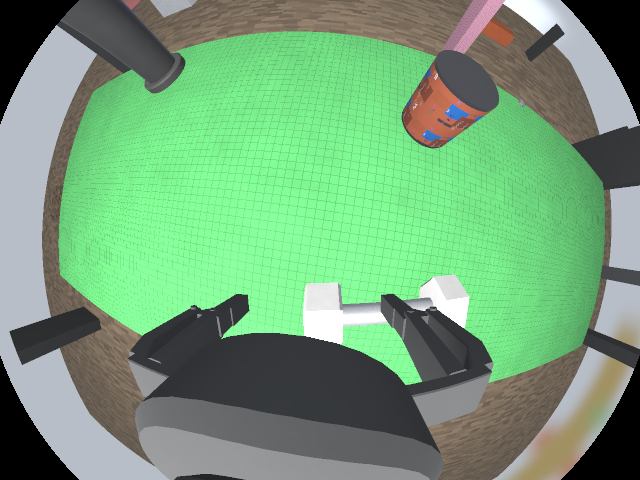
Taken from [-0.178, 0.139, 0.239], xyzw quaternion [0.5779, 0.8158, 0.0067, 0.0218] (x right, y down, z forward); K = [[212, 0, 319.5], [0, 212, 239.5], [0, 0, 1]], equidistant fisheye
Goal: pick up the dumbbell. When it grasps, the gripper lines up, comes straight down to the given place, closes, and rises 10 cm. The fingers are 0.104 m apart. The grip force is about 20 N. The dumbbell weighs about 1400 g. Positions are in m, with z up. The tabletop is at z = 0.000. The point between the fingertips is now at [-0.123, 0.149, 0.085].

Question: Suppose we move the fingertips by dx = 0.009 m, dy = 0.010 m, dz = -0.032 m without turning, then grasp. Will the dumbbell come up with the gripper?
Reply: No

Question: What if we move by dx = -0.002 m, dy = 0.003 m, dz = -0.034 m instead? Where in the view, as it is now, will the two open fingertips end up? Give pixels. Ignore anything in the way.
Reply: [263, 290] and [375, 289]

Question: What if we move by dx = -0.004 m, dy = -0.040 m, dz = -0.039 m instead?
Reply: [227, 271] and [332, 272]

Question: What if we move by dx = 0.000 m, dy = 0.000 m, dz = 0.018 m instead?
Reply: [240, 310] and [387, 310]

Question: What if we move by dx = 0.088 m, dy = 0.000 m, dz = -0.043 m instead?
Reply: [244, 356] and [337, 361]
